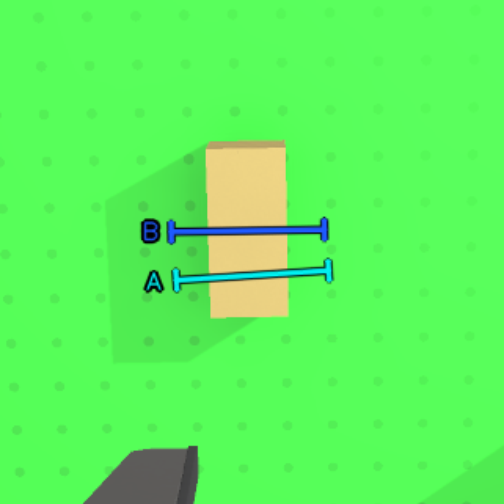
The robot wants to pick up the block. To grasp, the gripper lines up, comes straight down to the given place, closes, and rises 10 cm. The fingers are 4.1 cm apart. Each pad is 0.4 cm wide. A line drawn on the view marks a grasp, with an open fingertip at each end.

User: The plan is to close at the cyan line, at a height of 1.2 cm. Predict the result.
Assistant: It's held firmly, and lifts cleanly.
